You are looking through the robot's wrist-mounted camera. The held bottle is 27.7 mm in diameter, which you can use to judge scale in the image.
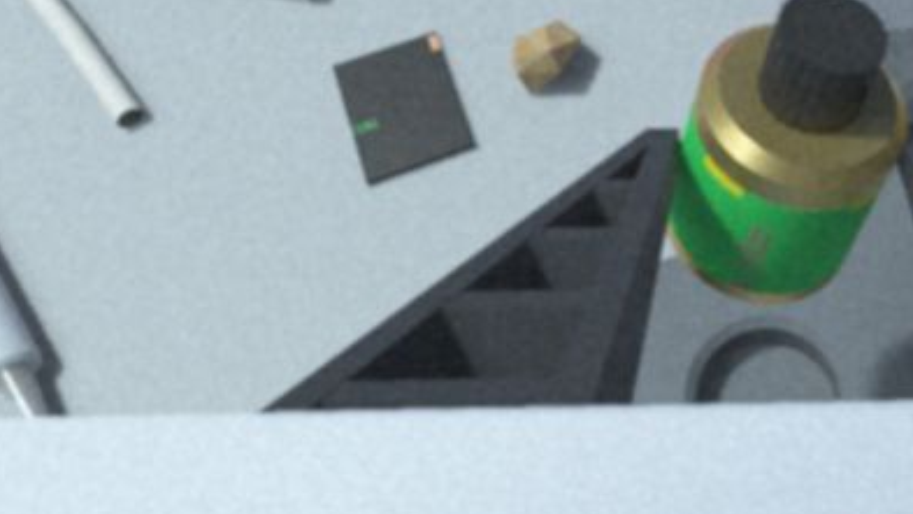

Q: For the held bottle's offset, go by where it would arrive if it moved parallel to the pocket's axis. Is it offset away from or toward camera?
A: Away

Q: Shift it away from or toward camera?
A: Toward

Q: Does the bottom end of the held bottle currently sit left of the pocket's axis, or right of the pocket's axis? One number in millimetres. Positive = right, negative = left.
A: -3.0

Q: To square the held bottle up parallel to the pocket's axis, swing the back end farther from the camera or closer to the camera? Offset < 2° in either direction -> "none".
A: closer

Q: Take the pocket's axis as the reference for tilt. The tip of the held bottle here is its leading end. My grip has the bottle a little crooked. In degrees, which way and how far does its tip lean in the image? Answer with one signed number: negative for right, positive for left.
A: 12°

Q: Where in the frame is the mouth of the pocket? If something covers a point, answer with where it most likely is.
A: (767, 394)

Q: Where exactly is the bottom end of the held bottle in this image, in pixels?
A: (755, 227)

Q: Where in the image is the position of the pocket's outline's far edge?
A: (769, 324)

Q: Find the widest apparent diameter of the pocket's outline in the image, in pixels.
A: 147 px

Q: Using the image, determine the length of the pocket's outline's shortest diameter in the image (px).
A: 144 px

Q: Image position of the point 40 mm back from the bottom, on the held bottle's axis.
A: (826, 49)

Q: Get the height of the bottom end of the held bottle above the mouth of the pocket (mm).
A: 71.5 mm

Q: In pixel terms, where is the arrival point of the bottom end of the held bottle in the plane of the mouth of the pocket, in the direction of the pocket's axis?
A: (752, 382)

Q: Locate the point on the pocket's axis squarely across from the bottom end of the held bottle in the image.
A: (775, 242)

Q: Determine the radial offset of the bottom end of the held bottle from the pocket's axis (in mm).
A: 3.8 mm

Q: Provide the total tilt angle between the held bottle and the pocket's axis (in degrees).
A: 15°
